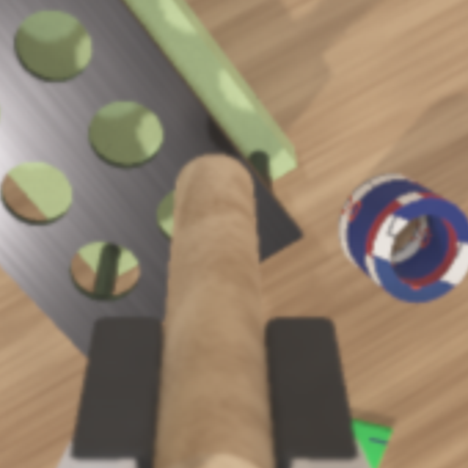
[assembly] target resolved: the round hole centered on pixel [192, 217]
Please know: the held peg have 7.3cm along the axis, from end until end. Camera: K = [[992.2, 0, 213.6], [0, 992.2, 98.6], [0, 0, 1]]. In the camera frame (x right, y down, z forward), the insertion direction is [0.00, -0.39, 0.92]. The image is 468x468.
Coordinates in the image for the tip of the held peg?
[214, 189]
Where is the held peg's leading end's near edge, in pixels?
[215, 154]
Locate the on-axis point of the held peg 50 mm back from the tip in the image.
[214, 368]
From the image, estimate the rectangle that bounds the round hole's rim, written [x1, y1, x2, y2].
[156, 186, 228, 248]
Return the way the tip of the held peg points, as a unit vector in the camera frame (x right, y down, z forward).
[0.00, -0.39, 0.92]
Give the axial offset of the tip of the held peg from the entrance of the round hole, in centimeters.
1.28 cm
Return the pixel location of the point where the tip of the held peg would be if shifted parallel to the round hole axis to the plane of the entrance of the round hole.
[214, 157]
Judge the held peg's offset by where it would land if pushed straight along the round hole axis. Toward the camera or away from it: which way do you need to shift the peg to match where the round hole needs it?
Away
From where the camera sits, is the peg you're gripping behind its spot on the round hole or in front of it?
In front
